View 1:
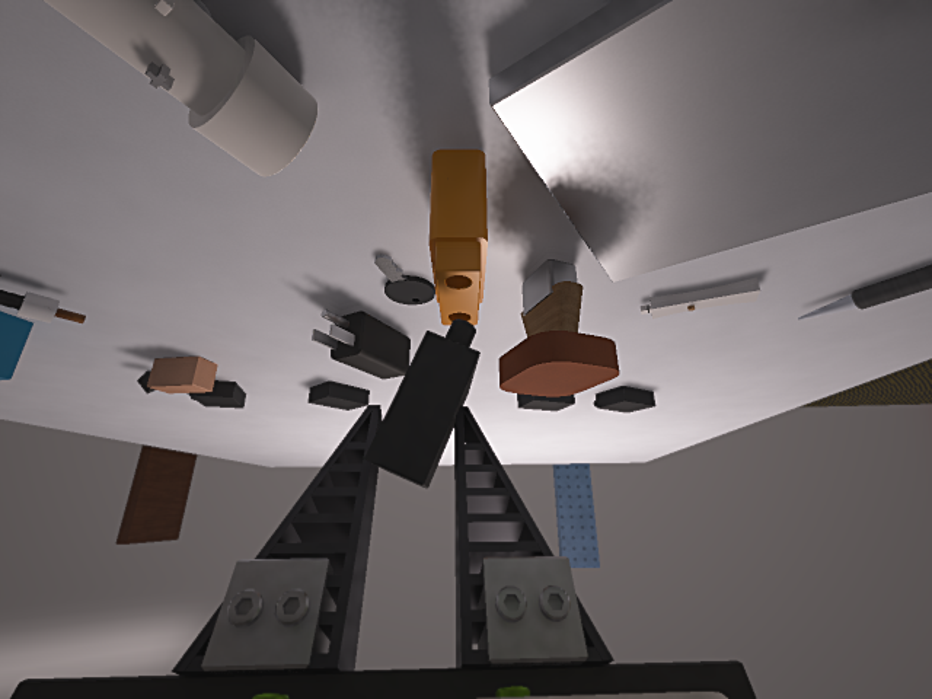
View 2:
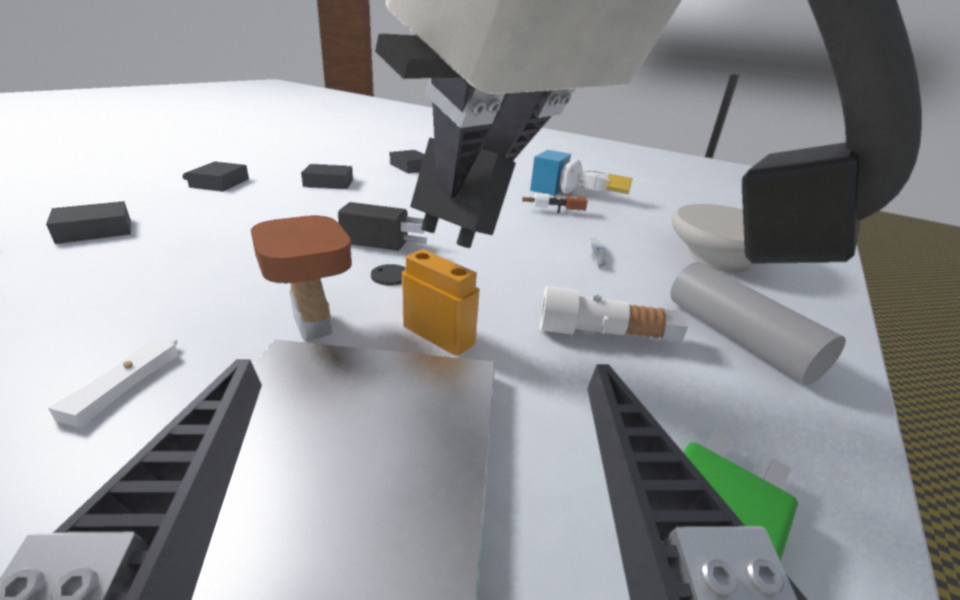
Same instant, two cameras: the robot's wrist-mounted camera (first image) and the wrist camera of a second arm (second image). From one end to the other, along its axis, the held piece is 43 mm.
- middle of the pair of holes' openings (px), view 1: (459, 301)
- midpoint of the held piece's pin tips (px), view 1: (462, 340)
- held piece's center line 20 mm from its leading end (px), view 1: (435, 400)
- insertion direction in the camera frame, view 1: [0.00, -0.93, 0.36]
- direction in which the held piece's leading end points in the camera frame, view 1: [0.38, -0.86, 0.33]
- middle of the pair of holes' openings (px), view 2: (440, 263)
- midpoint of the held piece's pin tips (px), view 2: (444, 238)
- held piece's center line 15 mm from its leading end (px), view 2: (453, 208)
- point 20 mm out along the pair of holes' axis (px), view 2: (441, 226)
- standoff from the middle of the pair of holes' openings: 14.9 mm
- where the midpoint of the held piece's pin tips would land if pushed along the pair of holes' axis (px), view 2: (443, 266)
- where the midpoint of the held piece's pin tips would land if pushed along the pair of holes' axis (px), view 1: (462, 296)
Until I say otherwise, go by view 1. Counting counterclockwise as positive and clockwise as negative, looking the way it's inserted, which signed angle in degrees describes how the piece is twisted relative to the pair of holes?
-3.8°
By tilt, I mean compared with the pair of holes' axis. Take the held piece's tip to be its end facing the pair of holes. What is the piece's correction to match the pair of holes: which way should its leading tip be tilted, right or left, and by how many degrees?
Left, 22.6 degrees
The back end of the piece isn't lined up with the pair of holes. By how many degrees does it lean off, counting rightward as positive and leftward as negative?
-22.6°
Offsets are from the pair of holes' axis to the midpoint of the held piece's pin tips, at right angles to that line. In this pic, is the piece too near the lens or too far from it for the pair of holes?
Too near
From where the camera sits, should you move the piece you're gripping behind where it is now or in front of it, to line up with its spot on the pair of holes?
Behind
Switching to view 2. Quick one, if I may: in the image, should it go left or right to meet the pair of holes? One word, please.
left
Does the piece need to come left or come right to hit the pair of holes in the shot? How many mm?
Left, 1.7 mm
